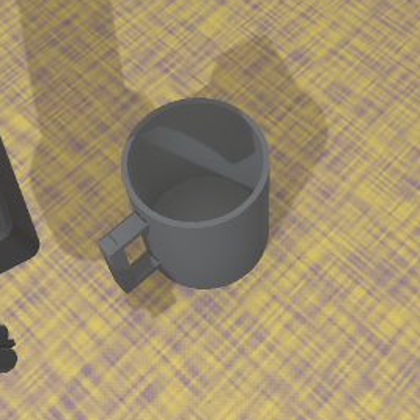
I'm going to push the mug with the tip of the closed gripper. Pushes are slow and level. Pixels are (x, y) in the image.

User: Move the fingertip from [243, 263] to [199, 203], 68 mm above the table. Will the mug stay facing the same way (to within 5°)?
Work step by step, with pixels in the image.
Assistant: In the image, it goes mostly up.
The center of mass is at [195, 209]. Projected to the push's height, it's at [191, 189].
The push's line passes through the center of mass.
Pushing up, through the center of mass, slides it with almost no turn.
Answer: Yes
